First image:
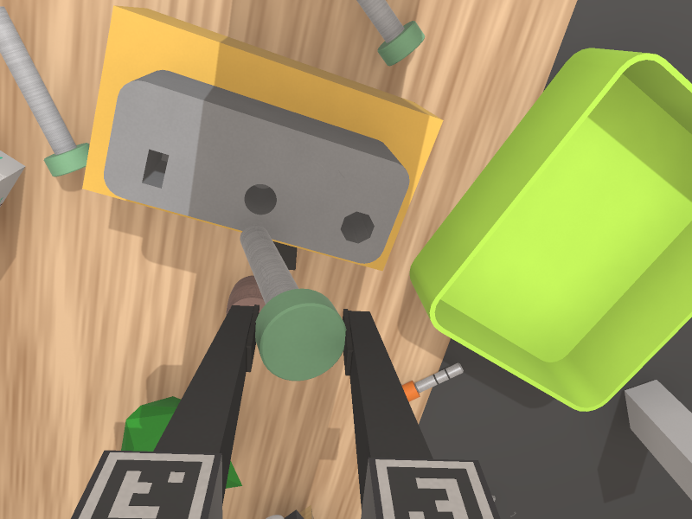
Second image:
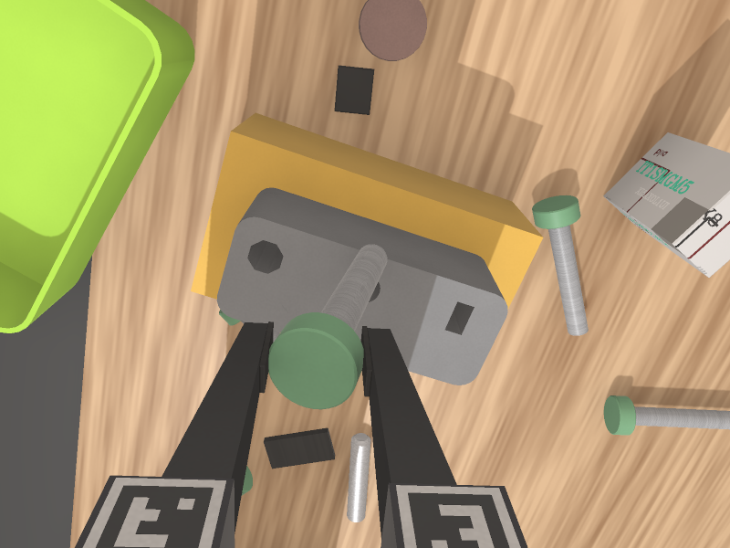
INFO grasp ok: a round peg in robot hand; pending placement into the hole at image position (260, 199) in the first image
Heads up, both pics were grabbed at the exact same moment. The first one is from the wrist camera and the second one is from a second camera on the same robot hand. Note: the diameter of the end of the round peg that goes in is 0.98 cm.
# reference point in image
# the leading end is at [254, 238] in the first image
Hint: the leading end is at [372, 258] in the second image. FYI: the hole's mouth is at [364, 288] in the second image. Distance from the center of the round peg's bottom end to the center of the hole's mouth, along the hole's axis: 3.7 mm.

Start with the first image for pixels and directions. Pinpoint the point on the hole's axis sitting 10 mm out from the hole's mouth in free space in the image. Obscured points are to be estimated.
[259, 209]
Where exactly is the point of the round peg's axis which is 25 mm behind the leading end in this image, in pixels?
[268, 267]
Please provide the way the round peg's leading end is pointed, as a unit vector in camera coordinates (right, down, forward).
[-0.30, -0.38, 0.87]
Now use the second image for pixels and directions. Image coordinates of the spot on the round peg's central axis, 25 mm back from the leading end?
[355, 289]
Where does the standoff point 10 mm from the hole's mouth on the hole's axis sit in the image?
[364, 301]
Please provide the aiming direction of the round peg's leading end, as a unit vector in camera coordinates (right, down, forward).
[0.22, -0.38, 0.90]
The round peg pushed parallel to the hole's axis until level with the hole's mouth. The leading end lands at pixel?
[372, 254]
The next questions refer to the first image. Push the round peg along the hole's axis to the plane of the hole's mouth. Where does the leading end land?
[255, 234]
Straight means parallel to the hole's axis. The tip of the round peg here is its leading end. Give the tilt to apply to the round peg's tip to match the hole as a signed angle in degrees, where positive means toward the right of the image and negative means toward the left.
+12°
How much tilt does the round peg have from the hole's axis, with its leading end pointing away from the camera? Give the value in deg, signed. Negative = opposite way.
2
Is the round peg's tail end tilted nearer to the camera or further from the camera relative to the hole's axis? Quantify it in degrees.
2 degrees nearer
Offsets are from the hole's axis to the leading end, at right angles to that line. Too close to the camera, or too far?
Too far.
